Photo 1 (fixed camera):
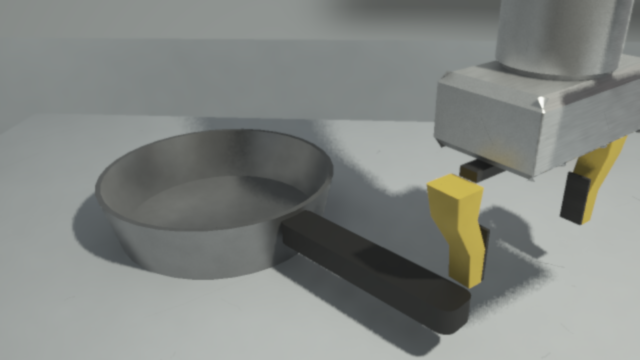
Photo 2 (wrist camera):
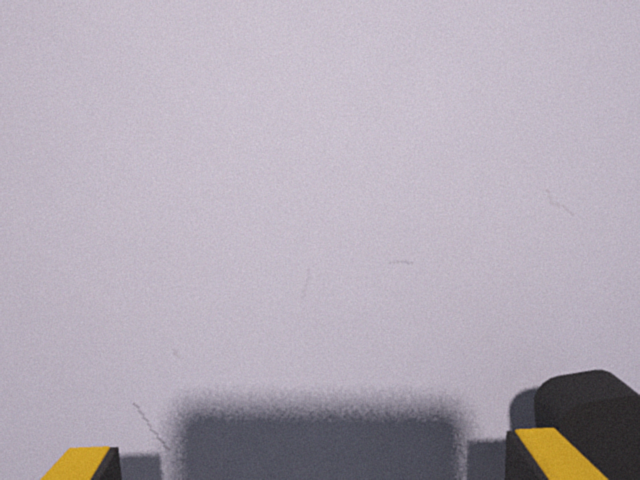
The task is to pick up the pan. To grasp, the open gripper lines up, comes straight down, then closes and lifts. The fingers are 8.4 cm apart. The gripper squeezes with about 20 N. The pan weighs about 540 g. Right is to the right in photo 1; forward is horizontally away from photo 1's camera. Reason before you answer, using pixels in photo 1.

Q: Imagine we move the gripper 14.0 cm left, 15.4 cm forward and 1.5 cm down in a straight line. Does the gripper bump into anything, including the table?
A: Path of the gripper's tip: (524, 245) to (283, 158)
Height above the table: 3.6 cm to 2.2 cm
After 10.2 cm, a finger hits the pan at (309, 201).
Answer: Yes.
